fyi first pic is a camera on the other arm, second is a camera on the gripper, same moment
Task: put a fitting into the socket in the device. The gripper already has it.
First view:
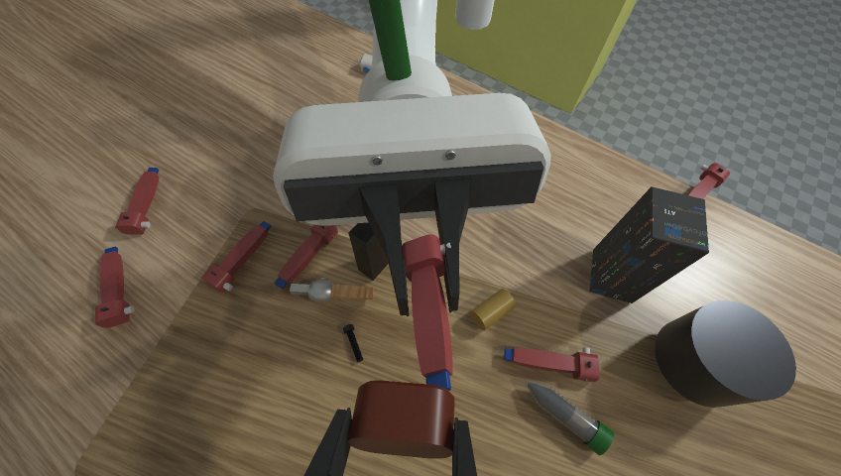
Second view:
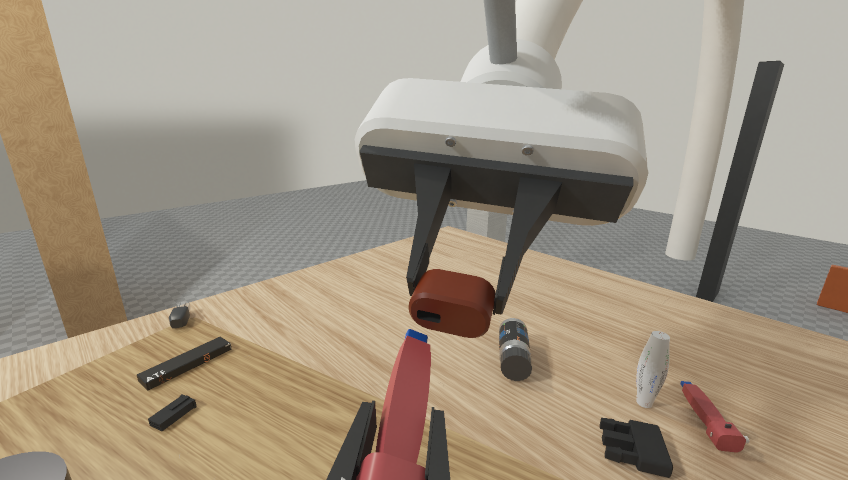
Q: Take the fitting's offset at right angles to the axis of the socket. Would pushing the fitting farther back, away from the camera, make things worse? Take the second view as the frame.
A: Yes
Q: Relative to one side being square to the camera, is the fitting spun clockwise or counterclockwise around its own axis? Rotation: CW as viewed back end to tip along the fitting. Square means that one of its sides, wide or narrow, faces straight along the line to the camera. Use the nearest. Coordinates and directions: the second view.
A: Clockwise
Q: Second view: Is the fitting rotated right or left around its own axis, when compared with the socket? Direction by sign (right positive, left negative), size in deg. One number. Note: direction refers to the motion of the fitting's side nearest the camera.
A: +22
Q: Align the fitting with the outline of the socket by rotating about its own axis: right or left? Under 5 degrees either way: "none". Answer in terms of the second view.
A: Left
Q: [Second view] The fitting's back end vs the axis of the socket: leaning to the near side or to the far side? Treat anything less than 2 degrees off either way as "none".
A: Near side
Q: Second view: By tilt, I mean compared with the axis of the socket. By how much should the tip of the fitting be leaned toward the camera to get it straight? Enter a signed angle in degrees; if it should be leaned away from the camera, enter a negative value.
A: 4°
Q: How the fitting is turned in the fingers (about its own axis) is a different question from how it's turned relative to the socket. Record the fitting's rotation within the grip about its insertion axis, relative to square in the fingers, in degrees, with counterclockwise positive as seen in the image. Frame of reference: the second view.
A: -22°
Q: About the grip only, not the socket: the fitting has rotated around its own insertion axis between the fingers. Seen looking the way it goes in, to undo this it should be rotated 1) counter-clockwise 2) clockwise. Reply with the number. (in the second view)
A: 1
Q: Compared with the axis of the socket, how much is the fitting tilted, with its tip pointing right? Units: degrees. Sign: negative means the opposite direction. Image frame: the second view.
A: -10
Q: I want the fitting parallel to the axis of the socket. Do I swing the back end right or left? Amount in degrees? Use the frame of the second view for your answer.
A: Left, 10 degrees
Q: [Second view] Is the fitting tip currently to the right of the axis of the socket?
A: No
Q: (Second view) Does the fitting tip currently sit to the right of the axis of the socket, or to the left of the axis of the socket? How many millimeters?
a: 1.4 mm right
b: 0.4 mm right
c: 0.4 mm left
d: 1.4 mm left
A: d
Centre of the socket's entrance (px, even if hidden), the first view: (428, 394)
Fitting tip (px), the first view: (439, 391)
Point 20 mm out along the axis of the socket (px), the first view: (433, 335)
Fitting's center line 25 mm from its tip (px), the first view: (431, 323)
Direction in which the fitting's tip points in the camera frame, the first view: [0.09, 0.75, -0.65]
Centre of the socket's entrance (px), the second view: (428, 316)
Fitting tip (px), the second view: (416, 334)
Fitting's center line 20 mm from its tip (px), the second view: (409, 379)
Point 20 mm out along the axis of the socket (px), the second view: (411, 358)
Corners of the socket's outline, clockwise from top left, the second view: (416, 309), (440, 314), (440, 323), (416, 318)
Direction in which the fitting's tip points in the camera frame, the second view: [0.11, -0.51, 0.85]
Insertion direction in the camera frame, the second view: [0.28, -0.50, 0.82]
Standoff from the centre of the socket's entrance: 3.7 mm
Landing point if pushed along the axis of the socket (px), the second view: (419, 327)
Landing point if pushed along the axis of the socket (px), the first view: (438, 402)
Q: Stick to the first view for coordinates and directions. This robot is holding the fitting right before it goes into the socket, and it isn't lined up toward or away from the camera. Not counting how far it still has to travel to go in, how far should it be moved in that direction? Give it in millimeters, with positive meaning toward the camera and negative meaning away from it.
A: +6.4 mm
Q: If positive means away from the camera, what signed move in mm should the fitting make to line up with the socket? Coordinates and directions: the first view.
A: -6.4 mm
